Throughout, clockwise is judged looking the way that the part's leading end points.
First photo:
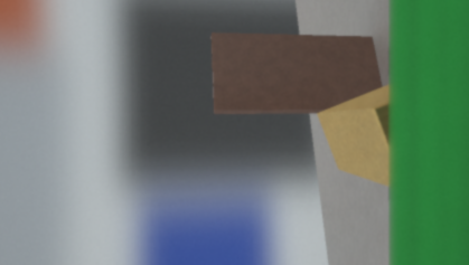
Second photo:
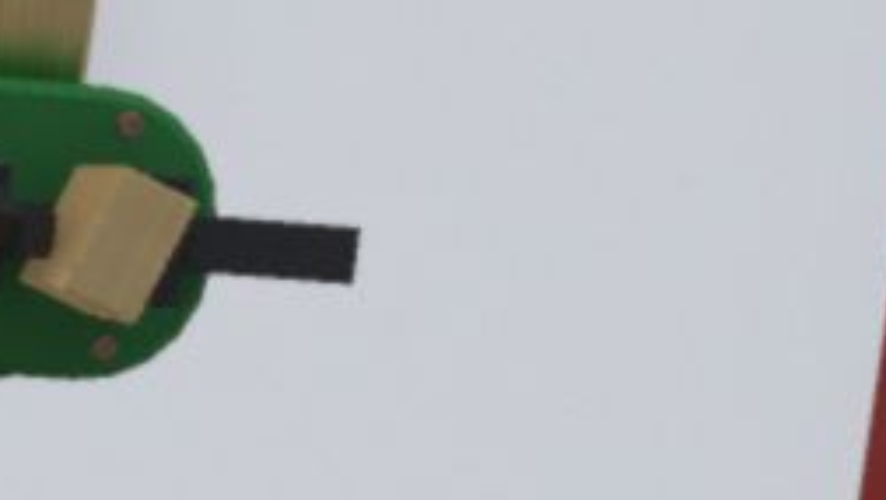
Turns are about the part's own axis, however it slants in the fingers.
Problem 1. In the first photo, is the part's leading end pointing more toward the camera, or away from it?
Away

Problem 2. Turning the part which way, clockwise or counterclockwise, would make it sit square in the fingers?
Clockwise
